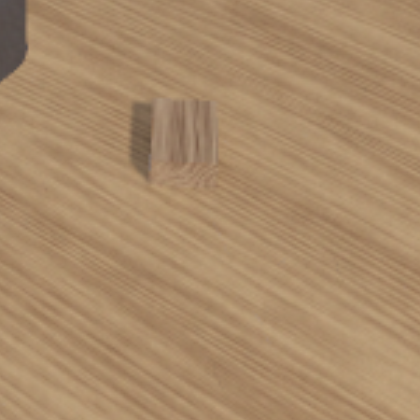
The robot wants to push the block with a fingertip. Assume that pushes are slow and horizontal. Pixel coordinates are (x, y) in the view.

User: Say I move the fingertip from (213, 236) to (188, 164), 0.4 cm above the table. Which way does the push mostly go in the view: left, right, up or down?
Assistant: up

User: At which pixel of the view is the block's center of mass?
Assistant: (183, 142)

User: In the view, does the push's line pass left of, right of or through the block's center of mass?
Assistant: Through it

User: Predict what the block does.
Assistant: It slides along with almost no turn.
